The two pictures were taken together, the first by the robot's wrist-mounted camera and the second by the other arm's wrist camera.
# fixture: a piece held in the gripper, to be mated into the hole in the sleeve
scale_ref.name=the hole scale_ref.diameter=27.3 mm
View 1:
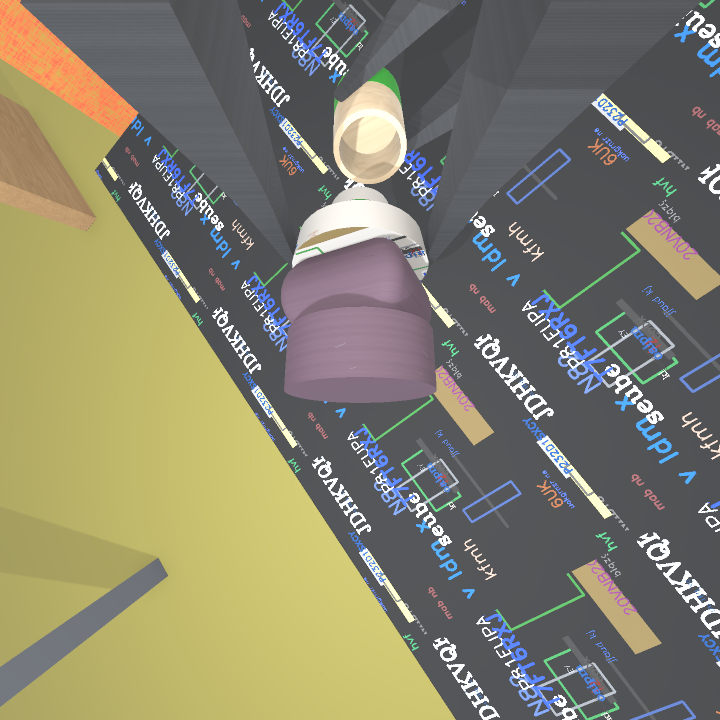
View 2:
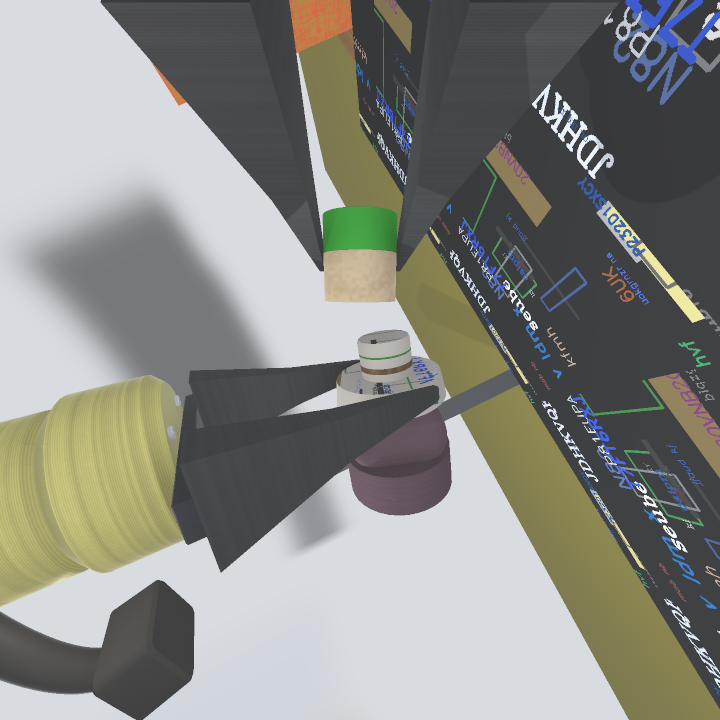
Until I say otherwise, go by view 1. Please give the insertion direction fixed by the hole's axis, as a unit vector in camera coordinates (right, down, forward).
[-0.02, -0.90, 0.43]
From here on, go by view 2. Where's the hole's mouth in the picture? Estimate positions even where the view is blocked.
[360, 300]
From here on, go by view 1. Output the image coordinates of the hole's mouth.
[369, 150]
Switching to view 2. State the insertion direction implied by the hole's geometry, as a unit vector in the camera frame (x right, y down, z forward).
[0.00, -0.98, -0.22]
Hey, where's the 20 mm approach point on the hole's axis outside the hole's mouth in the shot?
[360, 344]
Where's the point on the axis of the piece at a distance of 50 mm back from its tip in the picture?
[393, 423]
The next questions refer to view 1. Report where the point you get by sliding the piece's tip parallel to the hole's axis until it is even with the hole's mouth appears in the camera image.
[359, 182]
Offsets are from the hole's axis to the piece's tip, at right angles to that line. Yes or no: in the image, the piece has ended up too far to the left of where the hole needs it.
Yes
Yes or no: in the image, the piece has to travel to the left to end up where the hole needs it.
No
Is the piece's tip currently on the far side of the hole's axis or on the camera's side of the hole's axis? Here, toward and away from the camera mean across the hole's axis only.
far side
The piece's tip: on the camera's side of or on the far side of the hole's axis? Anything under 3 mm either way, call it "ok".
far side
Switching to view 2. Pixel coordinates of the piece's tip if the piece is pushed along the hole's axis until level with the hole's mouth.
[383, 300]
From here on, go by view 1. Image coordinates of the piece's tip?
[360, 208]
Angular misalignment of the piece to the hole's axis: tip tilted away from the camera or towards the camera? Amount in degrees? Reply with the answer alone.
towards, 10°
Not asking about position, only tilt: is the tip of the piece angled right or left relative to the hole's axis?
right
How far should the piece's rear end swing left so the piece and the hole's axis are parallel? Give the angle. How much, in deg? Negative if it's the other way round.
-2
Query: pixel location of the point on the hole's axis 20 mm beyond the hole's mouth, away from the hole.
[371, 180]
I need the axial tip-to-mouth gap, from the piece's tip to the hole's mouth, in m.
0.0180 m
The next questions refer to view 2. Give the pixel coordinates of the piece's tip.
[382, 336]
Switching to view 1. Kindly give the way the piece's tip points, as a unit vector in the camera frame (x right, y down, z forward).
[0.00, -0.96, 0.26]
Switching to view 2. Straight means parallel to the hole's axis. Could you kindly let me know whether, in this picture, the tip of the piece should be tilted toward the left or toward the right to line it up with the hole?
The tip should be tilted toward the right.
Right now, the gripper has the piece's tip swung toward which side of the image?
Left
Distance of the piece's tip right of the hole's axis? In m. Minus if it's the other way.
0.0111
